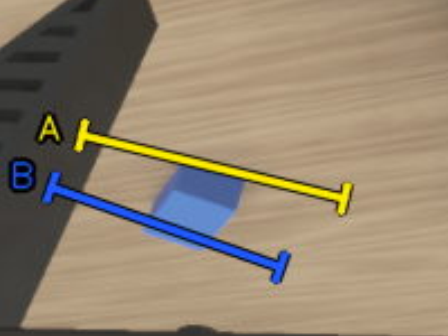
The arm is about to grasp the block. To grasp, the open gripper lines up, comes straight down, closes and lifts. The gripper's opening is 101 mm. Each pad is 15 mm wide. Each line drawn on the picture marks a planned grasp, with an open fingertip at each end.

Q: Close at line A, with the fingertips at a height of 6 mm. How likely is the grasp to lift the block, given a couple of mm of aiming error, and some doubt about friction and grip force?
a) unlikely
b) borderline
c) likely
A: a
